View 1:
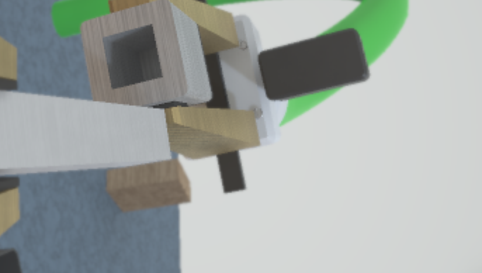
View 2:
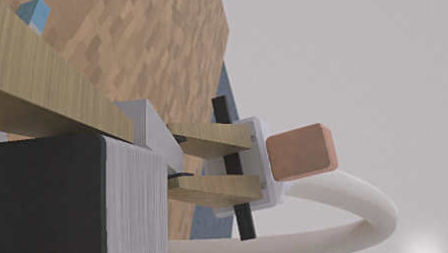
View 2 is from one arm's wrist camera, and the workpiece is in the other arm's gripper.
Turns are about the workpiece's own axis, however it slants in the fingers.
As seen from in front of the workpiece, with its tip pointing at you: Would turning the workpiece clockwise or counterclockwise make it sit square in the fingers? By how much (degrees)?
10 deg counterclockwise

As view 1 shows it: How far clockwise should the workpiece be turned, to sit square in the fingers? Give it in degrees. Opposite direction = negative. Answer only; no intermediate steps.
10

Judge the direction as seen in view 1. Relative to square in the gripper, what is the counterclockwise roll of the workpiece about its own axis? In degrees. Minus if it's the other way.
10

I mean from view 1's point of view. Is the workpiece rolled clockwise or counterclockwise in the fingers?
counterclockwise
